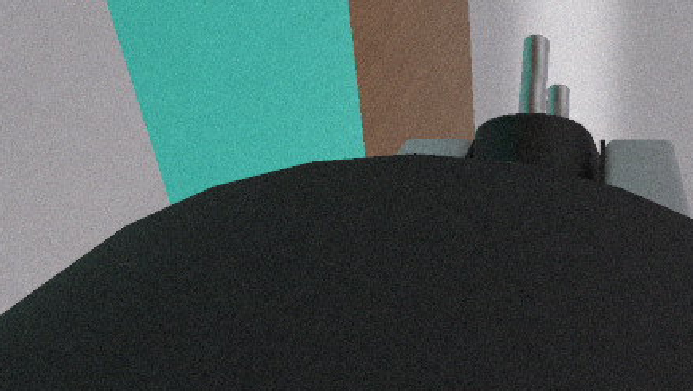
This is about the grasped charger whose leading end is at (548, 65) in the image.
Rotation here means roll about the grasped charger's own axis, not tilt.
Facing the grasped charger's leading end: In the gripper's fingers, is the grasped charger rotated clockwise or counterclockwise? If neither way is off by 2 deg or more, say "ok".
clockwise

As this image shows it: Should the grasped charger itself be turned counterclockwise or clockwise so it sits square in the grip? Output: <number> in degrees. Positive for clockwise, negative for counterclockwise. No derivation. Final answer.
+7.7

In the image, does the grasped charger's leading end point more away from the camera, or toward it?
away

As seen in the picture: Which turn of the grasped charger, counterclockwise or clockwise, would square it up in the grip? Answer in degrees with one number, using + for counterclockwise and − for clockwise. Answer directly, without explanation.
-7.7

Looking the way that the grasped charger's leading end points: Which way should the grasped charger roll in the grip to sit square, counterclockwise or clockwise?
clockwise
